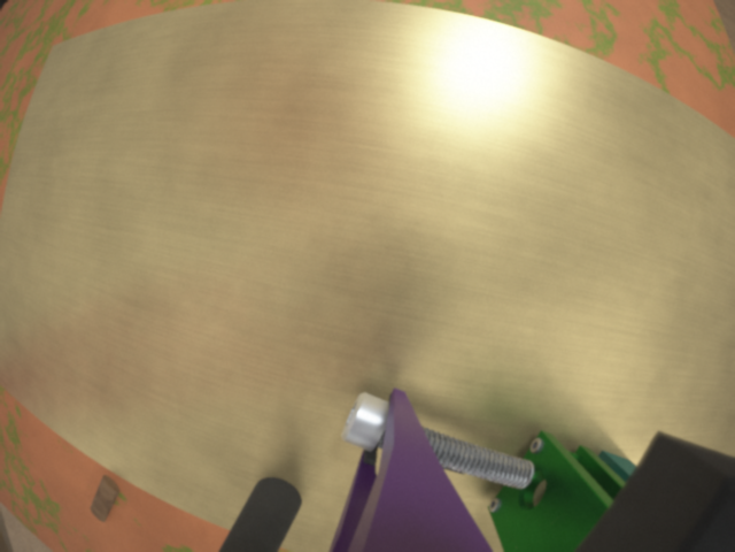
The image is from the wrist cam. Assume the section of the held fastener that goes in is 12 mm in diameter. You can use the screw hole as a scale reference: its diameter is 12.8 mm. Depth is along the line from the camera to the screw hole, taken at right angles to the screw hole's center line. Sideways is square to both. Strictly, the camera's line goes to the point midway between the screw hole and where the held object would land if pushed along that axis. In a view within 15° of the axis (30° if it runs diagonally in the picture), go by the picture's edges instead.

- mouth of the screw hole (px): (531, 490)
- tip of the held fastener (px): (525, 474)
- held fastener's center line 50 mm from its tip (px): (411, 439)
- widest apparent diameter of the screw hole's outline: 33 px
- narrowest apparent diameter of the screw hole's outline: 18 px
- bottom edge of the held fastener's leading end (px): (520, 488)
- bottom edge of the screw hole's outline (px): (525, 505)
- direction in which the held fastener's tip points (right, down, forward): [0.92, 0.40, -0.05]
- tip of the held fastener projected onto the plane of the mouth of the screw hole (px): (529, 476)
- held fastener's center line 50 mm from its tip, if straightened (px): (413, 433)
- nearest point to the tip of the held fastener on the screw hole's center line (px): (527, 489)
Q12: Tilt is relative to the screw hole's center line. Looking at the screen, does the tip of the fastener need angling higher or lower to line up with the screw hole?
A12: Lower
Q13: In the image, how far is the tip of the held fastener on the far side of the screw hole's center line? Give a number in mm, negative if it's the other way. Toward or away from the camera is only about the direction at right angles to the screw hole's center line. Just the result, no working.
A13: 5.2
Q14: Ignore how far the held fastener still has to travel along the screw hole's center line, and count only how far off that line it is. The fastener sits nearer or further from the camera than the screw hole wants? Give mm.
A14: Further, 5.2 mm.
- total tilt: 2°
